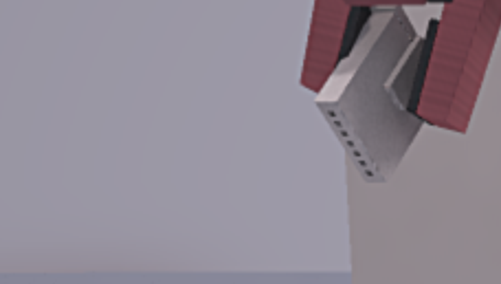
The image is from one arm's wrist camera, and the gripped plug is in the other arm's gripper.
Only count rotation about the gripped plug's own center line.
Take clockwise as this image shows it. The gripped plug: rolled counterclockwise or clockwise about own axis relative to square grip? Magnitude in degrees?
Counterclockwise, 26 degrees
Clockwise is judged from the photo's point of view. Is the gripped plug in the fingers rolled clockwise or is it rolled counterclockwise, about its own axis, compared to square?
Counterclockwise
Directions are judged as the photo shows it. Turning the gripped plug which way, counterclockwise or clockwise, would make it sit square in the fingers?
Clockwise
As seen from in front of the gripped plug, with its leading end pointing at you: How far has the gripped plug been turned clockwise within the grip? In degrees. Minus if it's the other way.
-26
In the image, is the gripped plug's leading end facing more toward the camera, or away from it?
Toward
